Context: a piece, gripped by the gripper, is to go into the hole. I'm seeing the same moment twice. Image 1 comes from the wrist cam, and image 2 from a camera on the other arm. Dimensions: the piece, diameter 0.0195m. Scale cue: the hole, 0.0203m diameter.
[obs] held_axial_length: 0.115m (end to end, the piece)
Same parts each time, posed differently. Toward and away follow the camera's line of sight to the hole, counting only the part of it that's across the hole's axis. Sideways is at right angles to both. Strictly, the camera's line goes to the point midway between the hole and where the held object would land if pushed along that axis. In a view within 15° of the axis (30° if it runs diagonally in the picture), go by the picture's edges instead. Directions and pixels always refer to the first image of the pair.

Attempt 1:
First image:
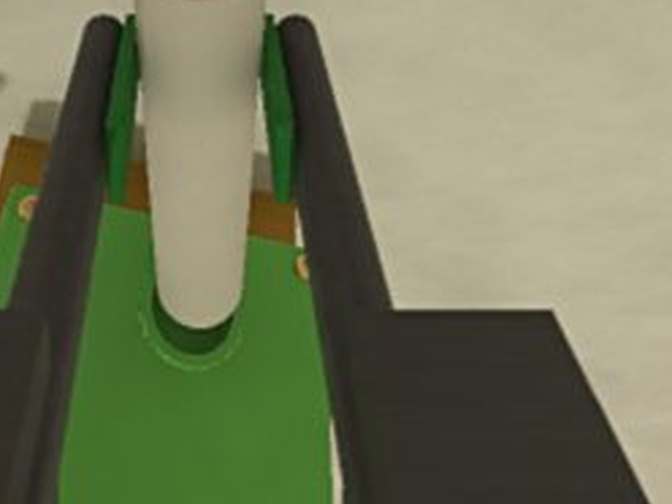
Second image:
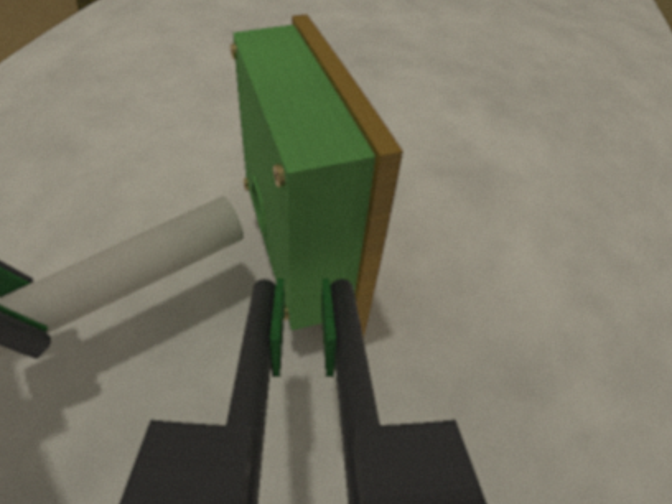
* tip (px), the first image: (199, 281)

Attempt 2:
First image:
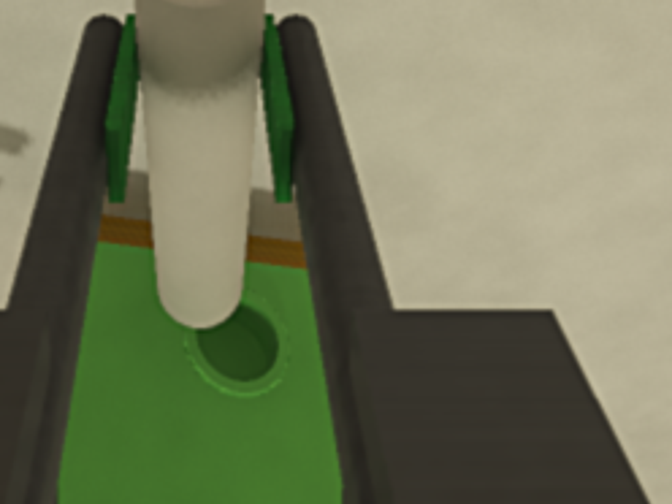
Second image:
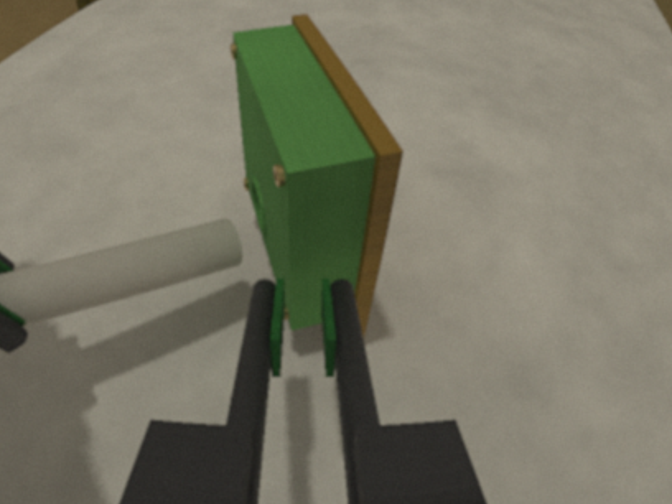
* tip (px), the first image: (199, 281)

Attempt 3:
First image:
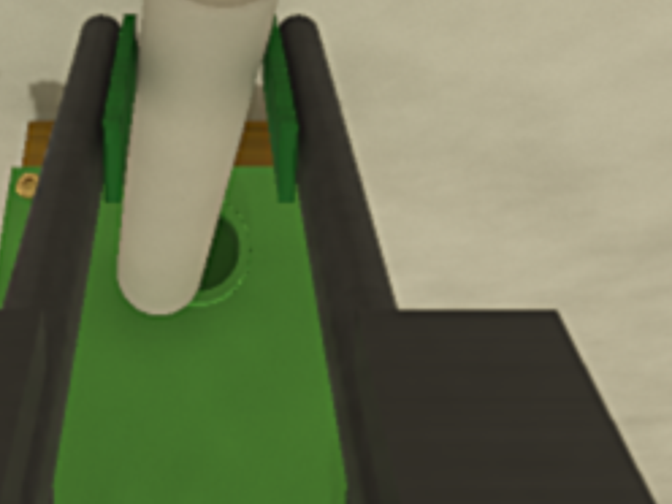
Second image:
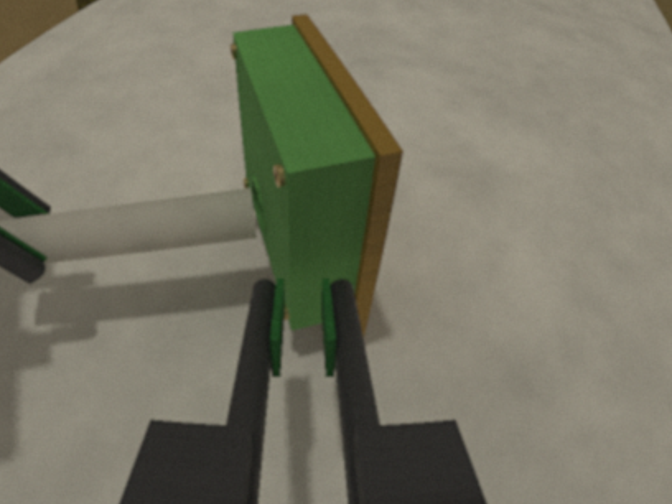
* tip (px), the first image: (159, 269)

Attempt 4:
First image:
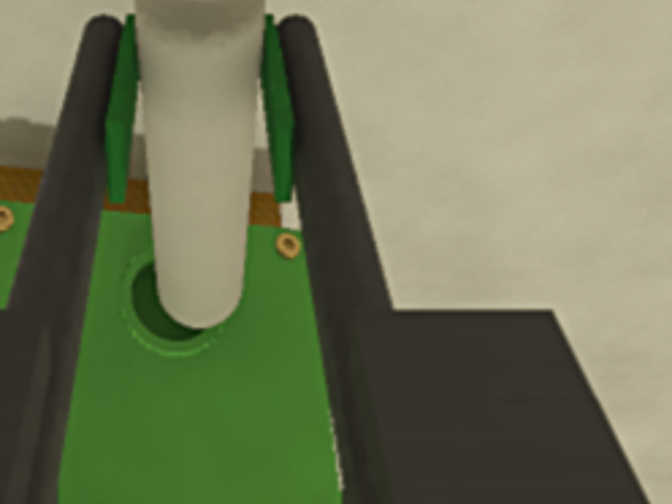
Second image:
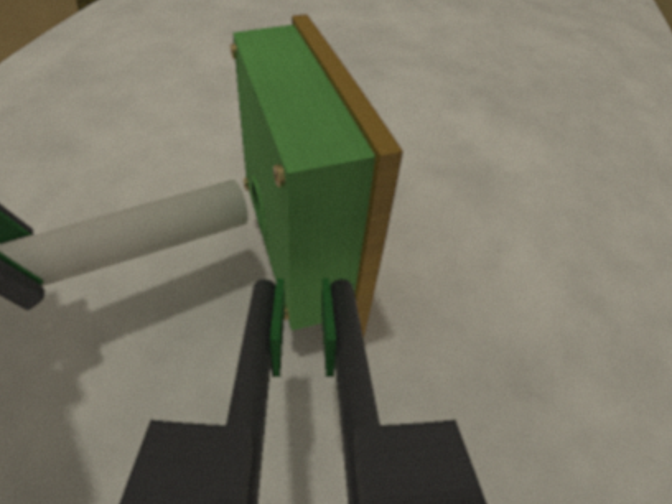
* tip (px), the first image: (199, 281)

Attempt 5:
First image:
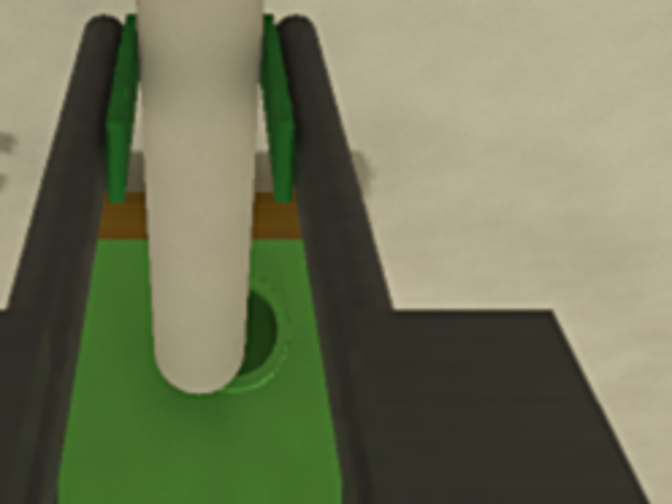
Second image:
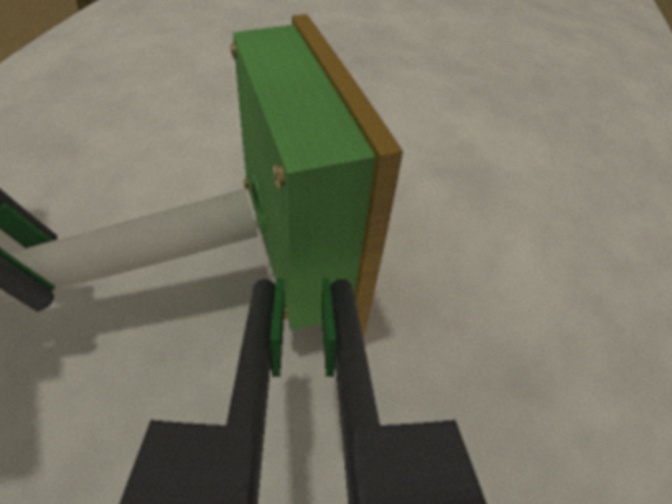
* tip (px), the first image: (199, 345)

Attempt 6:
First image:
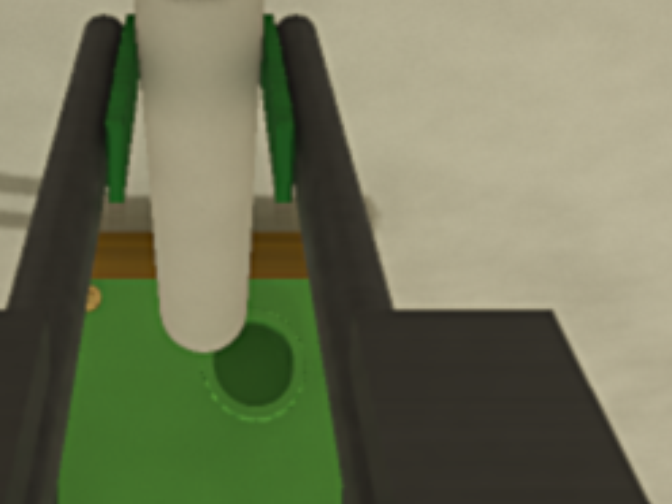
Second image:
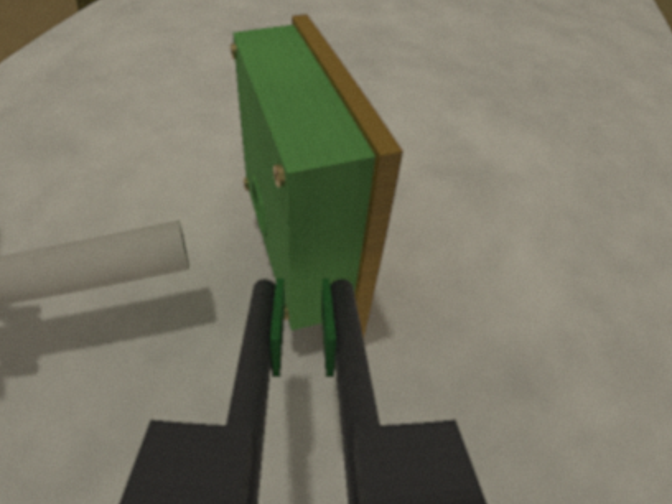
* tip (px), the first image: (203, 305)
